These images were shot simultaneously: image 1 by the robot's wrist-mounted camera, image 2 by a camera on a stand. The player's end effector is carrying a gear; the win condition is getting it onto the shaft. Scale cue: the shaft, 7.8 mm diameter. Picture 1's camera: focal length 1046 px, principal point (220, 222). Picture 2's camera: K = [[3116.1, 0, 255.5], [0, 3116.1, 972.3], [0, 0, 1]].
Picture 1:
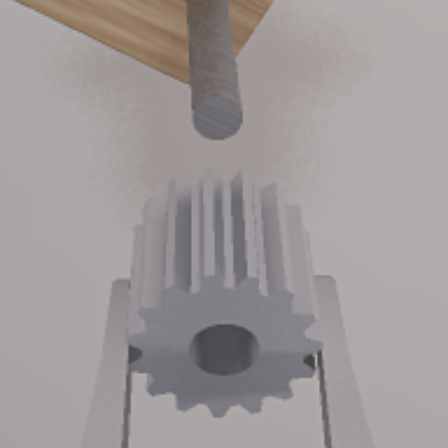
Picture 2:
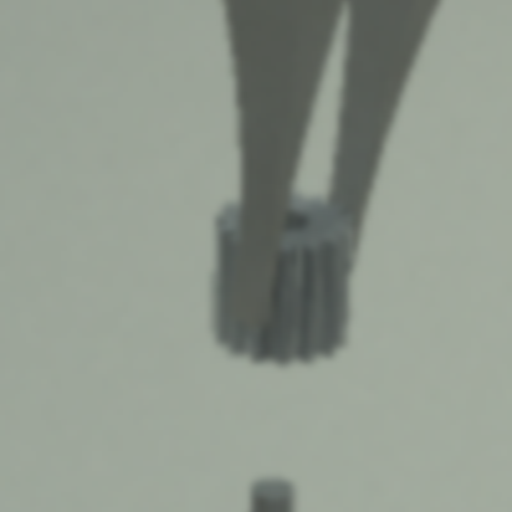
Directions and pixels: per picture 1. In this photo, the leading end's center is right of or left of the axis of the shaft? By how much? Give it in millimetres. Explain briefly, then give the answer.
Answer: Leading end at (221, 239), shaft at (217, 118)
Gap along the axis ≈ 29.5 mm
Pushed straight on, it lands at (211, 120)
Its miss has a component of 6.3 px left
Scale that way ≈ 6.48 px/mm
Offset = 6.3 / 6.48 = 1.0 mm
Final answer: 1.0 mm left
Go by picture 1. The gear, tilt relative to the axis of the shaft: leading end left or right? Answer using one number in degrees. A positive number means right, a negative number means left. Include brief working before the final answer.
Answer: Leading end at (221, 239)
20 mm back along its center line: (224, 345)
If it were straight, that would be at (229, 345)
The difference has a component of 5.7 px left
At about 8.55 px/mm, that's 5.7 / 8.55 = 0.7 mm
Its tail end leans asin(0.7 / 20) = 2° that way, so its leading end points right
Final answer: 2
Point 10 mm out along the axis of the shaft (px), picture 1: (221, 155)
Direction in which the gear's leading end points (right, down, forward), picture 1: [-0.02, -0.61, 0.79]
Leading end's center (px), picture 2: (280, 335)
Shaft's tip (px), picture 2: (273, 488)
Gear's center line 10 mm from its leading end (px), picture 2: (282, 280)
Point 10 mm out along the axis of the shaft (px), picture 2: (276, 436)
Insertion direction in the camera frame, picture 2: [-0.05, 0.80, 0.60]
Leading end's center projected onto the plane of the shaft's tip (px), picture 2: (271, 490)
